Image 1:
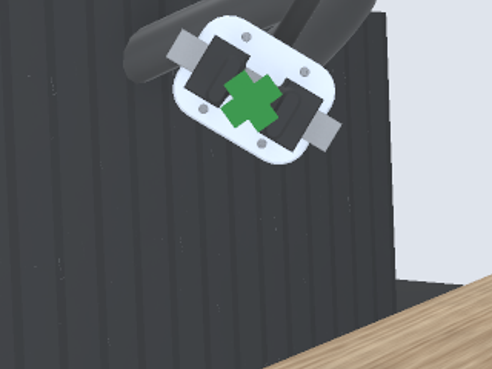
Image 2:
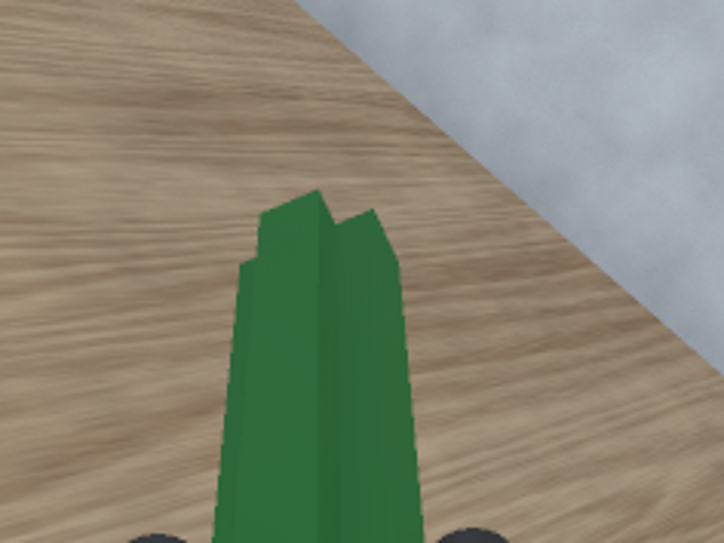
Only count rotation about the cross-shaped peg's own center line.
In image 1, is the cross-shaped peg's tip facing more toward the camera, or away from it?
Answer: toward
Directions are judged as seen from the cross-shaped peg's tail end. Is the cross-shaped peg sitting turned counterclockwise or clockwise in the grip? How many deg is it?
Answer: 24° counterclockwise
